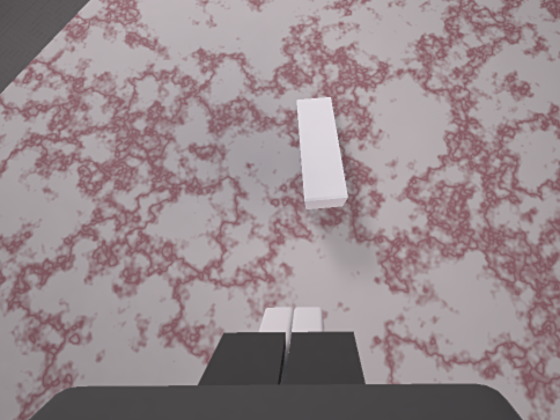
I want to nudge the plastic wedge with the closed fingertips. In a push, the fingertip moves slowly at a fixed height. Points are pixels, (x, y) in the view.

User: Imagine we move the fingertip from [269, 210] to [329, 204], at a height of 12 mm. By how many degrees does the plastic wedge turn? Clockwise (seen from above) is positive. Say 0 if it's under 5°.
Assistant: -42
